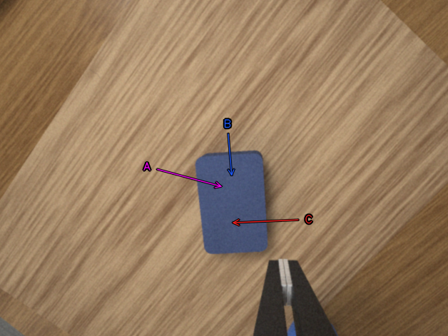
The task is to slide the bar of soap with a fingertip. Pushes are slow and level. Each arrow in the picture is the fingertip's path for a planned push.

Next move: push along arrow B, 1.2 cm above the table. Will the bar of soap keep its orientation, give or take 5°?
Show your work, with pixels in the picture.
The push goes from [228, 133] to [231, 175].
In the picture, it goes mostly down.
The center of mass is at [233, 201].
The push's line passes through the center of mass.
Pushing down, through the center of mass, slides it with almost no turn.
Answer: Yes
